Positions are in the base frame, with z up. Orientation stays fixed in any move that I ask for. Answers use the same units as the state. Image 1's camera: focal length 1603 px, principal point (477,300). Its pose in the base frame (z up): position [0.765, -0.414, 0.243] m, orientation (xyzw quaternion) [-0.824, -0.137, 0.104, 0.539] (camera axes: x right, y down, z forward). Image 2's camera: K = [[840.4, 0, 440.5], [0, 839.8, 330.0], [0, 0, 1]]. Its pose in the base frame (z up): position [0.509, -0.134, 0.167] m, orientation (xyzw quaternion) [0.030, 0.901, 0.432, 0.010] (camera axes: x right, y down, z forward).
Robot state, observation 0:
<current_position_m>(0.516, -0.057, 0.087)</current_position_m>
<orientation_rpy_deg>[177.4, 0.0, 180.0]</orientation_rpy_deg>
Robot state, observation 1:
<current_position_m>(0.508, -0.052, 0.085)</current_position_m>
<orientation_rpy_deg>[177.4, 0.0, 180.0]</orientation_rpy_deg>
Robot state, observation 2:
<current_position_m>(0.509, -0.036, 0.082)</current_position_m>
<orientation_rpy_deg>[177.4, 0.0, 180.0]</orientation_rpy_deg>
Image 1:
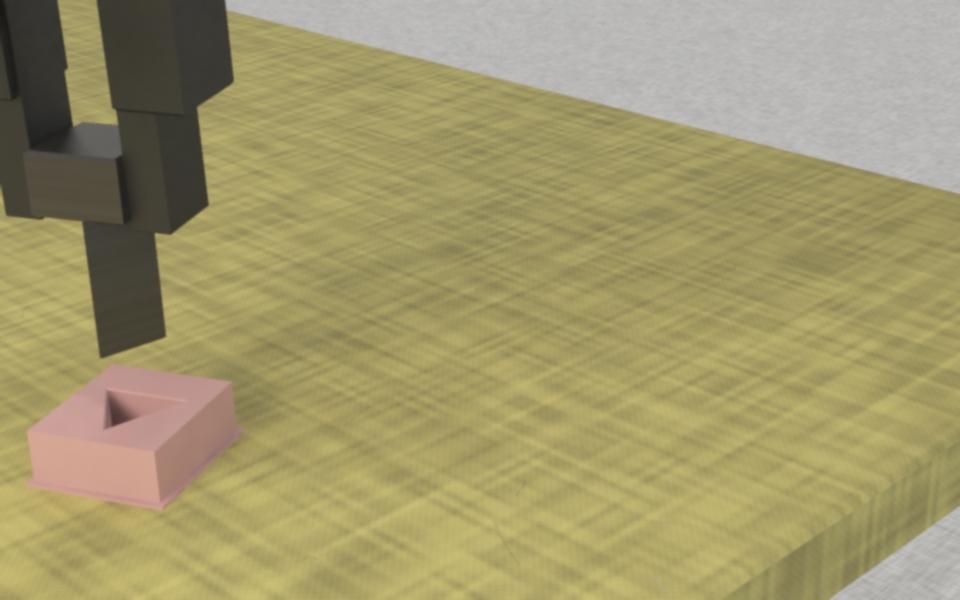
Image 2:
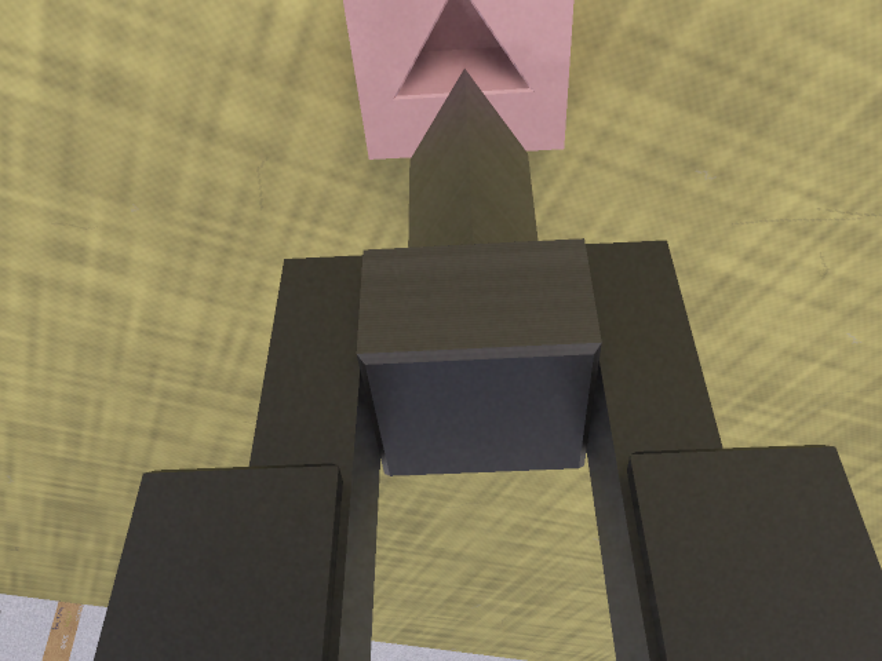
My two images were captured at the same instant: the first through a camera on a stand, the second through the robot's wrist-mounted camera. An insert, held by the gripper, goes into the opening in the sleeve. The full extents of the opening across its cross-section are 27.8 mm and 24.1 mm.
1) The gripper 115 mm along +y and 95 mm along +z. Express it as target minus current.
(0.000, 0.115, 0.095)
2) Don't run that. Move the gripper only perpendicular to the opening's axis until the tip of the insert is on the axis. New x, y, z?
(0.510, -0.036, 0.082)
